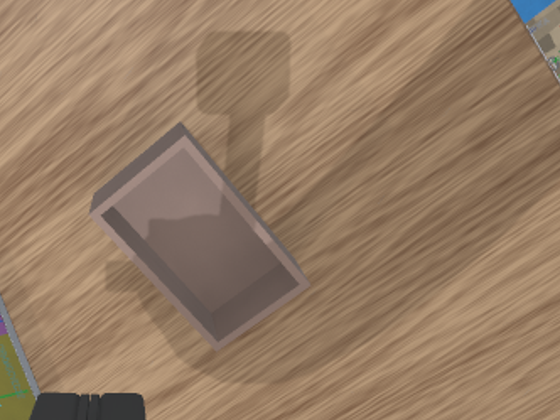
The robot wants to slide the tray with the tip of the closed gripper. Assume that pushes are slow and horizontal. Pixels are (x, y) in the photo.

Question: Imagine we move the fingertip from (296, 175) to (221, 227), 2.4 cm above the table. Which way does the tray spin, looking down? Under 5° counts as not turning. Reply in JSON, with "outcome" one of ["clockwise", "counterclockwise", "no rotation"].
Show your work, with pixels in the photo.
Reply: In the photo, it goes mostly left.
The center of mass is at (197, 235). Projected to the push's height, it's at (199, 242).
The push's line passes through the center of mass.
Pushing left, through the center of mass, slides it with almost no turn.
Answer: {"outcome": "no rotation"}
